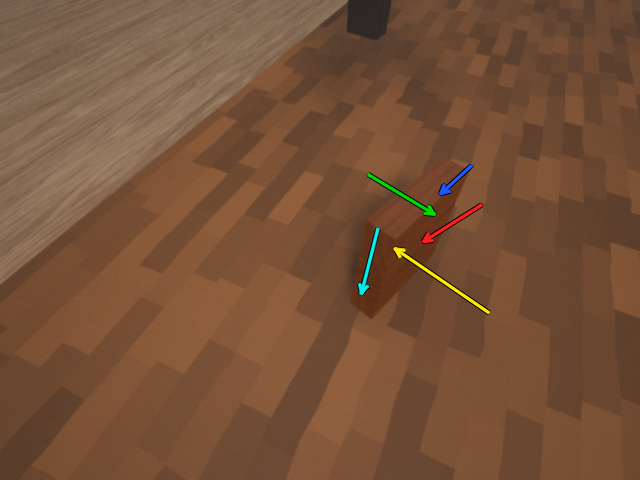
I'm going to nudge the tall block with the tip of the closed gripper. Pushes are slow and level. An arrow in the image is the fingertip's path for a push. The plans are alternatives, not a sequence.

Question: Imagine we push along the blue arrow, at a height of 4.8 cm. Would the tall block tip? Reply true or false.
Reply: false

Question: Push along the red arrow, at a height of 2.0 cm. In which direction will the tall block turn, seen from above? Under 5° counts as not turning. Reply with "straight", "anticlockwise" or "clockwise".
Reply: straight

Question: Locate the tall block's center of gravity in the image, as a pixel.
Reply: (405, 241)
